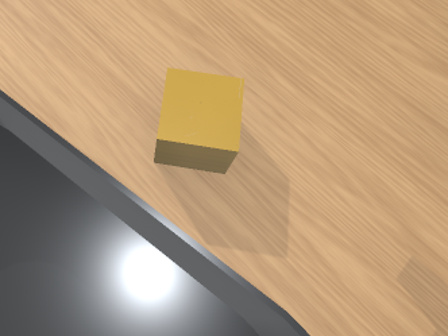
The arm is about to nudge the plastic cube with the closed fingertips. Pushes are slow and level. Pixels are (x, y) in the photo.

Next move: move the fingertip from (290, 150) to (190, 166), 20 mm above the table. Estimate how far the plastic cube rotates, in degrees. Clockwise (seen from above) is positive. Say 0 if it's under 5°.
51
